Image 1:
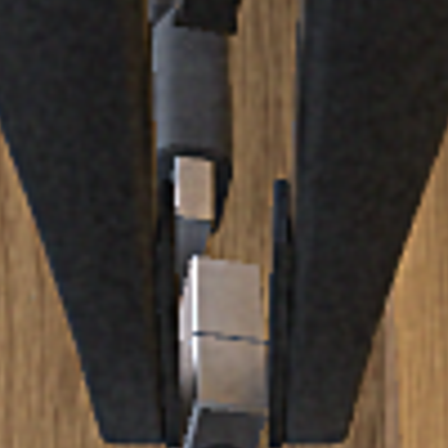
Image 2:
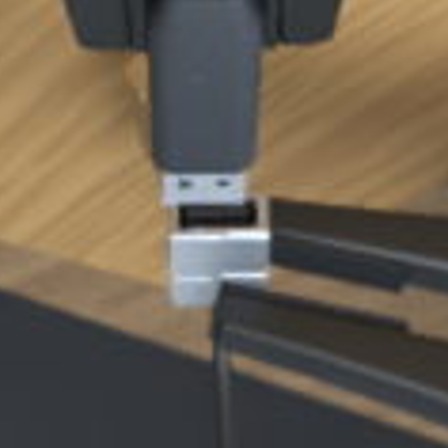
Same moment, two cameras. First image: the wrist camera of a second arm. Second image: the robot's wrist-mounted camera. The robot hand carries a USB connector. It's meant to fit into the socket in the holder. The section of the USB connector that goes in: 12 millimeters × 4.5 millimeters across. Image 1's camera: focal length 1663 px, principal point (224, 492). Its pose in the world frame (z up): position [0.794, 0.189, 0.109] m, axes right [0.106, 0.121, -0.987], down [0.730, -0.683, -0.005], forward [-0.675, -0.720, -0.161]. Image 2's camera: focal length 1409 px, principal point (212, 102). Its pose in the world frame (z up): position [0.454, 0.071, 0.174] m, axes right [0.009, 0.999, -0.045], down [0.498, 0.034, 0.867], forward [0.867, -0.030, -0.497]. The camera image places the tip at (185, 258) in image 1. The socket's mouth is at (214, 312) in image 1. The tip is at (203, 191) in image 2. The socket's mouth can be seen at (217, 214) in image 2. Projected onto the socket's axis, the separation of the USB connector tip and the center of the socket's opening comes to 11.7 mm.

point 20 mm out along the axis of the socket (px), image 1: (210, 206)
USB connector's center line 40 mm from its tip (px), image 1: (187, 69)
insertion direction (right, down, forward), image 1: [0.03, 0.72, -0.69]
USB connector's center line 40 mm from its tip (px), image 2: (204, 20)
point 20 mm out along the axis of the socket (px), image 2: (216, 144)
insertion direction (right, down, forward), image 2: [0.01, 0.56, 0.83]
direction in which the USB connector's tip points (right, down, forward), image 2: [-0.01, 0.58, 0.82]
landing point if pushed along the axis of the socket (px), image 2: (204, 230)
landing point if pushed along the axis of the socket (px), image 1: (187, 322)
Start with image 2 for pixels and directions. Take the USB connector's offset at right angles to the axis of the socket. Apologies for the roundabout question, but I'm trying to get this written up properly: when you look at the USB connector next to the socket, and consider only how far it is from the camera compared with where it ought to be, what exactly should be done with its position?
Move it farther from the camera
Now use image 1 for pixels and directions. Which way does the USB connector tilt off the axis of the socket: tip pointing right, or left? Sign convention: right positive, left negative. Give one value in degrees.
-1.3
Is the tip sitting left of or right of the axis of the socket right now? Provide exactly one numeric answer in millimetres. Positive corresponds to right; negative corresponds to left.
-3
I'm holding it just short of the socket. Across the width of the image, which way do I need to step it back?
To the right.
